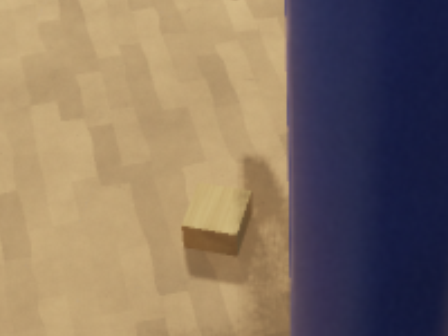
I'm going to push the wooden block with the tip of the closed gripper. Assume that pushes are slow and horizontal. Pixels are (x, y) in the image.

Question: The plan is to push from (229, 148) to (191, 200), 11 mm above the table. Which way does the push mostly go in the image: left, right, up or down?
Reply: down

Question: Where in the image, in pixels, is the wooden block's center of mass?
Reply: (217, 219)

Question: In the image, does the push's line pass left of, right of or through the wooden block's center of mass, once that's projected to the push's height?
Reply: Left of it

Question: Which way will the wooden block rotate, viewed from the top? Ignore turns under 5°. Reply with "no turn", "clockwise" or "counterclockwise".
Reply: counterclockwise
